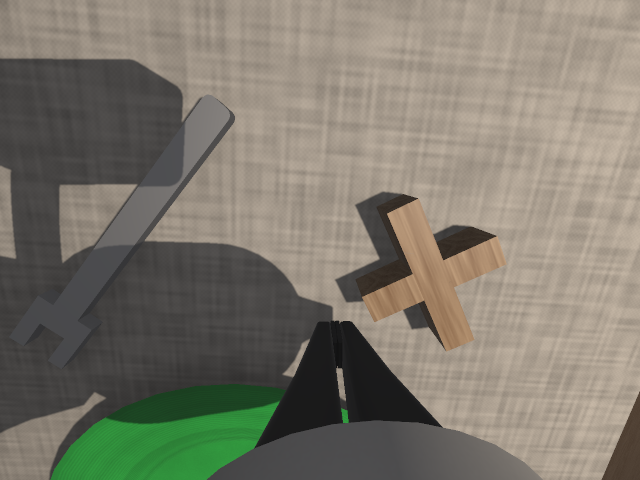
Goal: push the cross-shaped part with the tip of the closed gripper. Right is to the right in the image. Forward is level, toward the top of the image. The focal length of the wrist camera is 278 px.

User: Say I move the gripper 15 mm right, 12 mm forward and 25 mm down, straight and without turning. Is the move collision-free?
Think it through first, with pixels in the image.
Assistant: Path of the gripper's tip: (334, 332) to (356, 289)
Height above the table: 16 mm to -9 mm
After 13 mm, a finger hits the cross-shaped part at (375, 319).
Answer: No.

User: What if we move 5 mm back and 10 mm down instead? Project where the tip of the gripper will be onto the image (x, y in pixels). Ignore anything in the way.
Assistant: (332, 330)

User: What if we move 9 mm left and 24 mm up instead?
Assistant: (318, 365)
